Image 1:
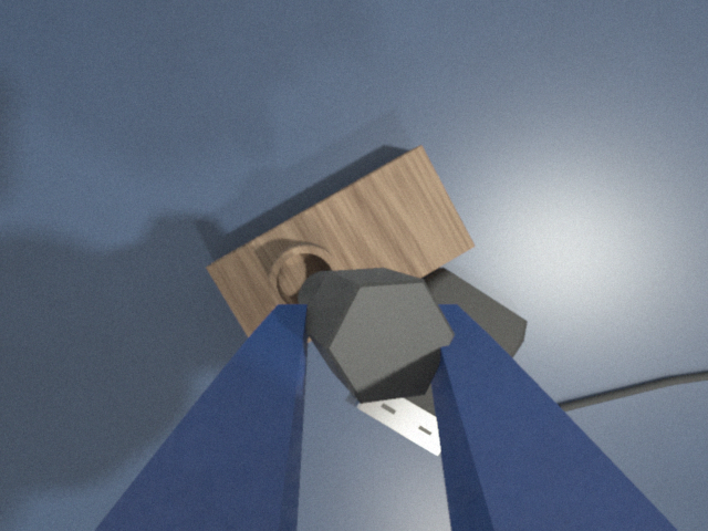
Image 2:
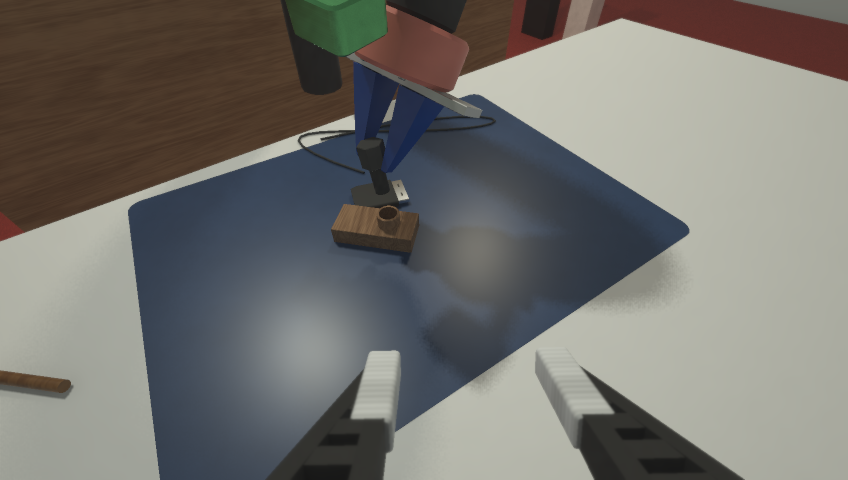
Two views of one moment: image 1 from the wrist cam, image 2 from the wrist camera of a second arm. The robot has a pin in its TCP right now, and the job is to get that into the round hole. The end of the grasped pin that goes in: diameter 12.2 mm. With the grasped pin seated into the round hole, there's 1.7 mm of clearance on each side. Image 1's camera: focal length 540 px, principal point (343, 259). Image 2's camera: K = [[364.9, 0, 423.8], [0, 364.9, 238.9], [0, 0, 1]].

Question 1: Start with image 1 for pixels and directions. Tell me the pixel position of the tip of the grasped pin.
(324, 297)

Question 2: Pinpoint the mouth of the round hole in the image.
(305, 282)

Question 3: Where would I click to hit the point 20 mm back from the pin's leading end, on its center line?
(350, 314)

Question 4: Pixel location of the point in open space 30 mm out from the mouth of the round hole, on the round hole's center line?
(308, 302)

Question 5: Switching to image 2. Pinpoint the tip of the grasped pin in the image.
(382, 190)

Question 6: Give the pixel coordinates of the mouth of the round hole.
(388, 213)

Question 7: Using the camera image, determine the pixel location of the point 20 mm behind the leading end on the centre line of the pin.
(376, 169)

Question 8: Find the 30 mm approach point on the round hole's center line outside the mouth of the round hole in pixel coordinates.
(384, 185)

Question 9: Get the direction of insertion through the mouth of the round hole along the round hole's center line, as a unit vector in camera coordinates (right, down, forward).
[0.01, 0.68, 0.74]

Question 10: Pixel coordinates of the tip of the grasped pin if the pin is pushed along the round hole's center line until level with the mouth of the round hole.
(385, 210)

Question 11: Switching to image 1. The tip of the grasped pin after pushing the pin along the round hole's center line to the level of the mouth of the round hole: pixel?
(320, 283)

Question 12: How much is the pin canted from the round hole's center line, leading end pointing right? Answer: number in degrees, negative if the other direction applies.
-11

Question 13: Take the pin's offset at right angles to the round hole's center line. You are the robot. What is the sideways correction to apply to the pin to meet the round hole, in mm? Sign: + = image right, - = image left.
-3.9 mm

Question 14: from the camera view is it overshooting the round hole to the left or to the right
to the right

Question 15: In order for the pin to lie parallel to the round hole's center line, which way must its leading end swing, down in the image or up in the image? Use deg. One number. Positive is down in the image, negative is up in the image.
0

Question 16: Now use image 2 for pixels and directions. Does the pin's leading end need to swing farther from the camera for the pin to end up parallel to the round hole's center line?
yes

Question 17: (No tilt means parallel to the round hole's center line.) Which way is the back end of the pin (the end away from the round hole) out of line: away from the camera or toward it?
Away from the camera
